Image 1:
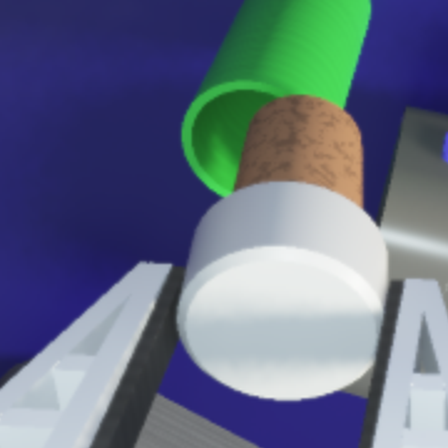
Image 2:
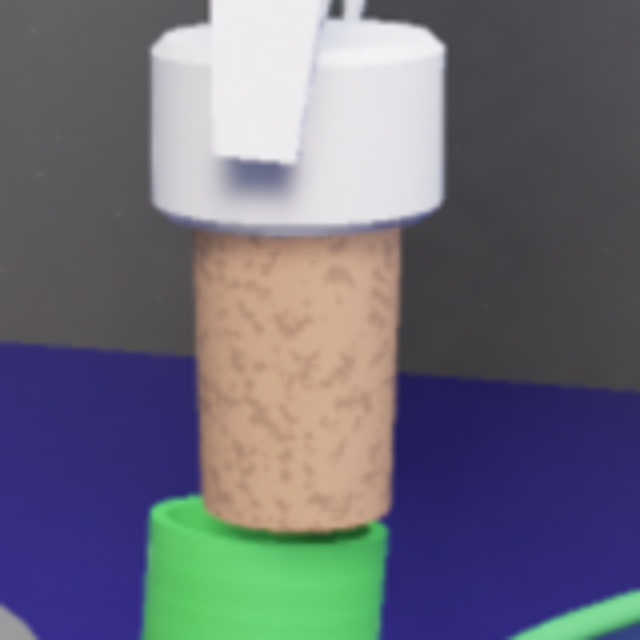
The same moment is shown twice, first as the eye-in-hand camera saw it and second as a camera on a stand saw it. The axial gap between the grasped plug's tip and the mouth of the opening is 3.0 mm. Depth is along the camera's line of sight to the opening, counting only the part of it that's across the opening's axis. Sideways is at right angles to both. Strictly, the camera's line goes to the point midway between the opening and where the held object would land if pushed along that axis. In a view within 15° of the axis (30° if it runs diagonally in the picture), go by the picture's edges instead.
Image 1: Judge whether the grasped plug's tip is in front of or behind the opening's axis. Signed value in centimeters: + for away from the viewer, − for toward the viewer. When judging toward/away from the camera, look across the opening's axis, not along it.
-0.49
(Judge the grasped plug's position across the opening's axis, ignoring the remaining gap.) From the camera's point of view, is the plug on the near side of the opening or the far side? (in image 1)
The near side.
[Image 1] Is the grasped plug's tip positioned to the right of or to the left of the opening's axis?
right
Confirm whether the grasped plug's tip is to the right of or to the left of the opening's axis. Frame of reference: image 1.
right
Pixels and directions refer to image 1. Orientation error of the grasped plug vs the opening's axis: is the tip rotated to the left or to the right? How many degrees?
left, 6.3°
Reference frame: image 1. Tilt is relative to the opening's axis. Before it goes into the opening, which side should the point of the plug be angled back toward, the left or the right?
It should be angled back toward the right.
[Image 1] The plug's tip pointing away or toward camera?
toward
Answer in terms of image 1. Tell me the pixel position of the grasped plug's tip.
[304, 143]
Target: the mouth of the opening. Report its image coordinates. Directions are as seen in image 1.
[255, 146]
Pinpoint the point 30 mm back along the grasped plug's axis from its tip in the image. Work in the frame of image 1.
[287, 293]
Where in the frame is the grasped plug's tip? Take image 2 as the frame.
[295, 503]
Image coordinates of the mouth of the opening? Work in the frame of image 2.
[268, 521]
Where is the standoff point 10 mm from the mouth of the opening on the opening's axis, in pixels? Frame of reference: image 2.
[277, 399]
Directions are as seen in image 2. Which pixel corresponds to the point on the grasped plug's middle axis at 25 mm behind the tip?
[296, 188]
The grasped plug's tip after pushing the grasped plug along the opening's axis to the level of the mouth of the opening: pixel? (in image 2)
[292, 541]
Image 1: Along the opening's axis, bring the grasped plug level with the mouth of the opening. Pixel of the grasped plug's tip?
[308, 131]
